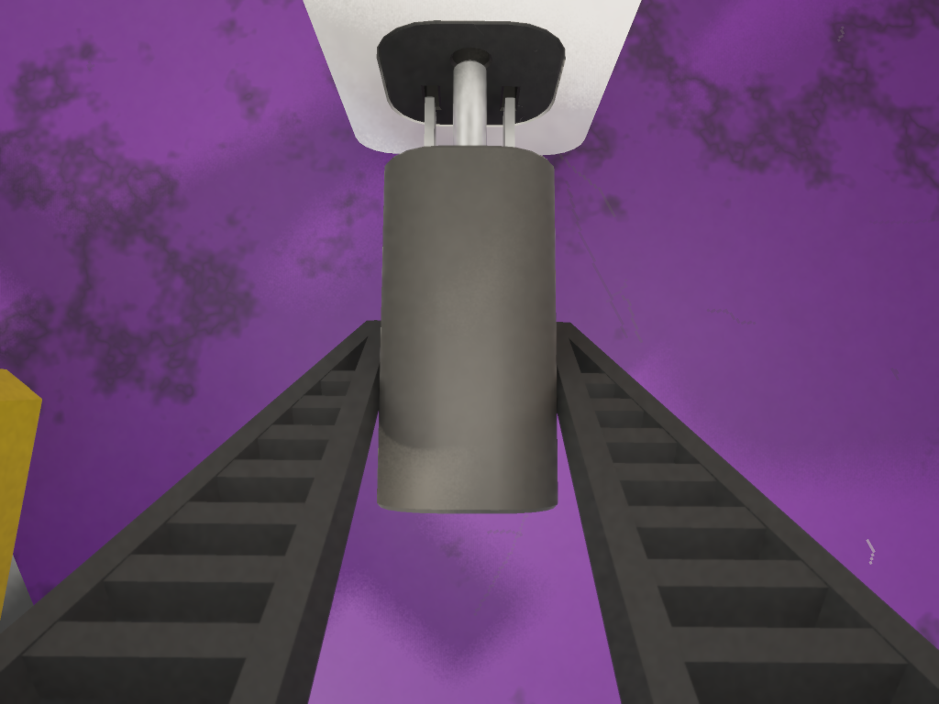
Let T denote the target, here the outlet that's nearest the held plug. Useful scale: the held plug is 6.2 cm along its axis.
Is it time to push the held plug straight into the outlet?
Yes. It's lined up and straight, so push it straight in.
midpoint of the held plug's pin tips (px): (469, 88)
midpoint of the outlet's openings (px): (470, 81)
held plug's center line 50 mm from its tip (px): (467, 412)
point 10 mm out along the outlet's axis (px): (470, 143)
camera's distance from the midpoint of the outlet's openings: 10.8 cm
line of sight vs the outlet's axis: 60 degrees
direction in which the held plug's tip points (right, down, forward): [0.01, -0.99, 0.12]
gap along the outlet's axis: 1.2 mm
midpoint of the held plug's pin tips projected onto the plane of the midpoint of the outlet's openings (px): (469, 81)
